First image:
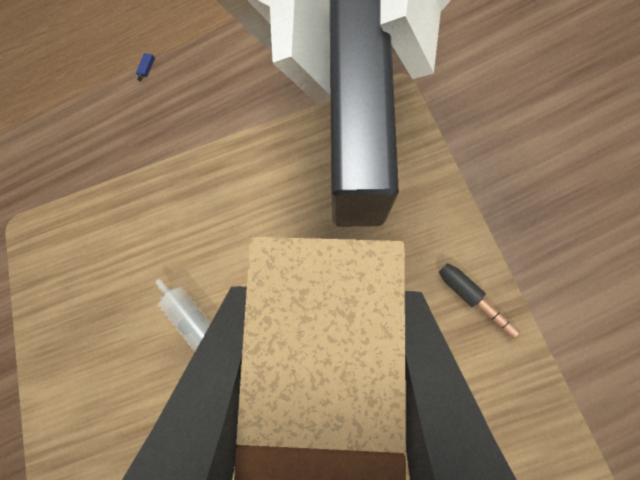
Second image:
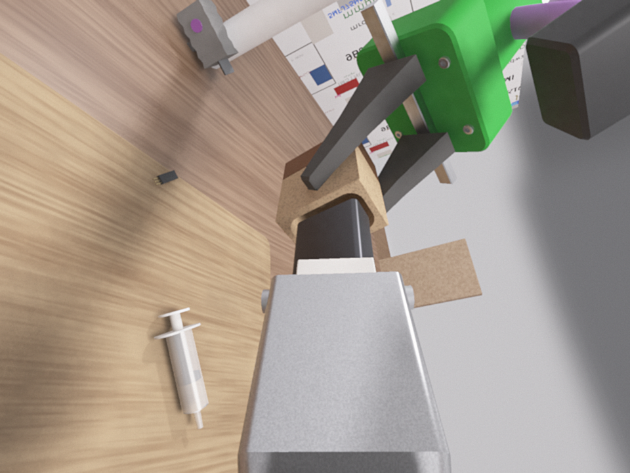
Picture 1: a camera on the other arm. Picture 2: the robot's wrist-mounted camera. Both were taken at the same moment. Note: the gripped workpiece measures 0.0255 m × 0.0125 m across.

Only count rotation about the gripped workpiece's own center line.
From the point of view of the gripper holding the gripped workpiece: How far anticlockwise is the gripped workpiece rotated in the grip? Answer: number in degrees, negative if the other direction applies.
27

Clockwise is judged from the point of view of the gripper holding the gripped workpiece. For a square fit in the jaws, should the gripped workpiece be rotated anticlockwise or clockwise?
Clockwise

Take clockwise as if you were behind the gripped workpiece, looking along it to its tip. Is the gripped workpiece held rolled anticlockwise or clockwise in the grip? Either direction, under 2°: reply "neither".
Anticlockwise
